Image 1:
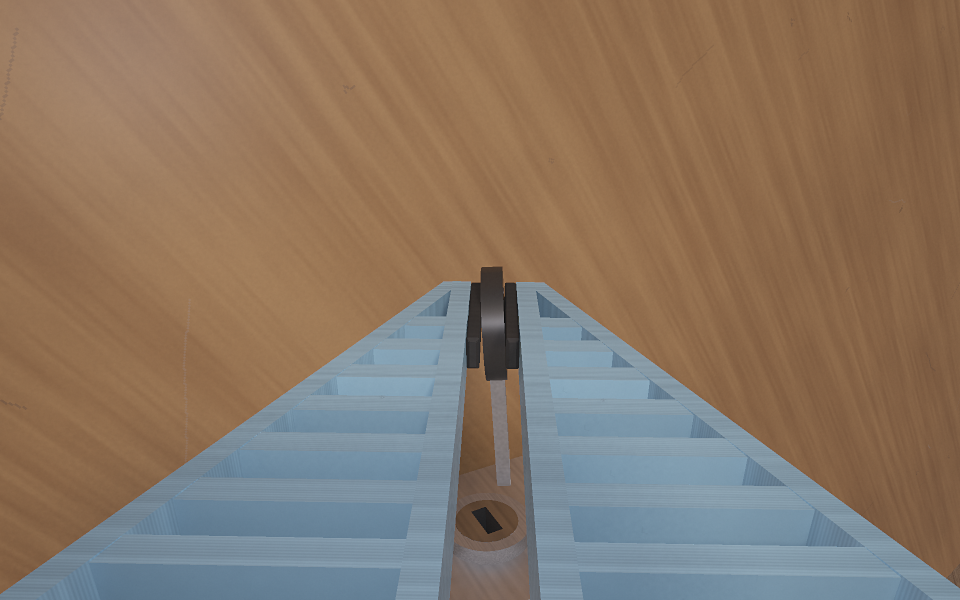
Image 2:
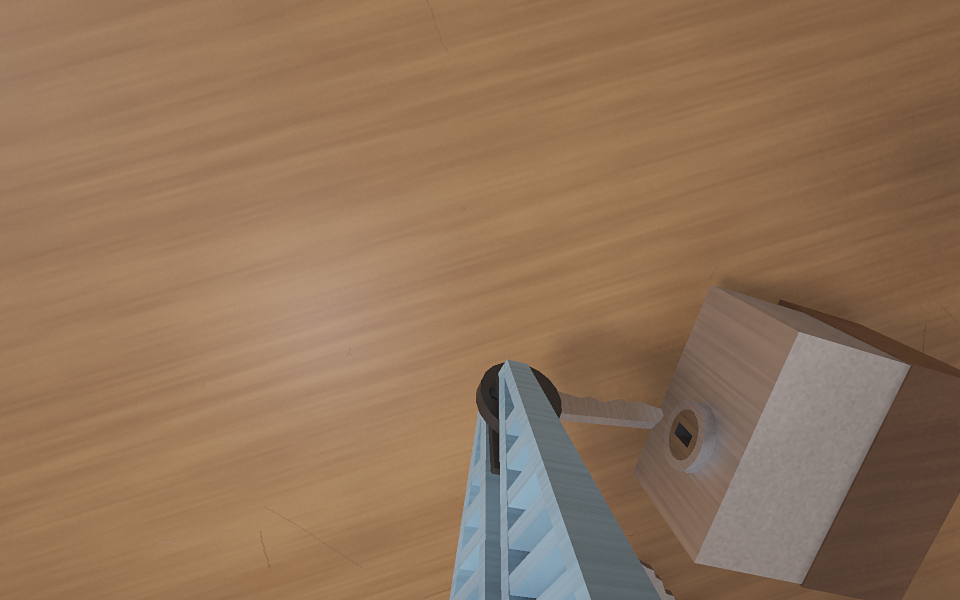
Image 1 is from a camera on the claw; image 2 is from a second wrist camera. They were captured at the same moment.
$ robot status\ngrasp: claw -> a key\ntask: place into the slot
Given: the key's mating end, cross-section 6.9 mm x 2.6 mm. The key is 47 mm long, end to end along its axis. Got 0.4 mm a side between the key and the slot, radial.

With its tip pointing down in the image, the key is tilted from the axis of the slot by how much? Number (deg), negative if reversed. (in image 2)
-7.2
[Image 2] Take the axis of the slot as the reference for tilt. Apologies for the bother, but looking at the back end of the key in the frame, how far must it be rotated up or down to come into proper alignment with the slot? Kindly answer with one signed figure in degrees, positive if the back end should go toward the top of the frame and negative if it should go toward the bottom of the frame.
+7.2°
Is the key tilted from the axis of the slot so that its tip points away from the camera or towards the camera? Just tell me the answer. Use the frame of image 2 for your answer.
away
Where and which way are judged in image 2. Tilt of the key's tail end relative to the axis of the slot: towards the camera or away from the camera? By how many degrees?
towards, 3.1°
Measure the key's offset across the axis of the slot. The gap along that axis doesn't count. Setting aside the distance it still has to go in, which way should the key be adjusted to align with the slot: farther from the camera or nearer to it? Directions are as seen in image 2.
Farther
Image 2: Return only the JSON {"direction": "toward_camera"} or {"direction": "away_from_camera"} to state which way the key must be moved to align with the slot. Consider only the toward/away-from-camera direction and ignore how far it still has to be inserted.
{"direction": "away_from_camera"}
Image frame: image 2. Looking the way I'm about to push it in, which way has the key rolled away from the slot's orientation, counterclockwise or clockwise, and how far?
Clockwise, 27.9°.
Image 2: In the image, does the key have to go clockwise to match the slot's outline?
No.
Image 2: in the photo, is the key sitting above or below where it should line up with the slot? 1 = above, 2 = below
1
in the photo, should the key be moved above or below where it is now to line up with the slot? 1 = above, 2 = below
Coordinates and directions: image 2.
2
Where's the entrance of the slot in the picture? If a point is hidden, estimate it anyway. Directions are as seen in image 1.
(486, 520)
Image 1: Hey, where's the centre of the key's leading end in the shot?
(504, 482)
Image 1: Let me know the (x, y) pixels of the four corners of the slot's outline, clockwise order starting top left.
(471, 511), (485, 506), (503, 529), (487, 534)
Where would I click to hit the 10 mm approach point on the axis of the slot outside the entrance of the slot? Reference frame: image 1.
(486, 479)
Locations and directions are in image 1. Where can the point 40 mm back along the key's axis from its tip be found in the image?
(493, 309)
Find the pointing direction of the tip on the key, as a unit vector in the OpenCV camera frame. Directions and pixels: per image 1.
[0.06, 0.88, 0.48]
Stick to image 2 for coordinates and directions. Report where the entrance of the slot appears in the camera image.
(683, 434)
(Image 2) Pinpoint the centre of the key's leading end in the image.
(659, 415)
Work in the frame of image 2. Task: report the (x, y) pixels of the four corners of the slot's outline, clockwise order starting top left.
(679, 421), (692, 435), (687, 448), (674, 433)
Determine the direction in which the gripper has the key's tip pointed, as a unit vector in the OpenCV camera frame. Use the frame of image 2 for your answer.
[0.95, 0.14, 0.28]
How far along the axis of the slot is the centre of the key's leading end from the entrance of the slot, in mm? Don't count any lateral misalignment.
8.5 mm
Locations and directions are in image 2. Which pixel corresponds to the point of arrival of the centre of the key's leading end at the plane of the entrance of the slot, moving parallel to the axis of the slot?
(690, 422)
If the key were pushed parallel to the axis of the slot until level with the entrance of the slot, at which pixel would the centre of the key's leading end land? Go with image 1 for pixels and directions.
(504, 516)
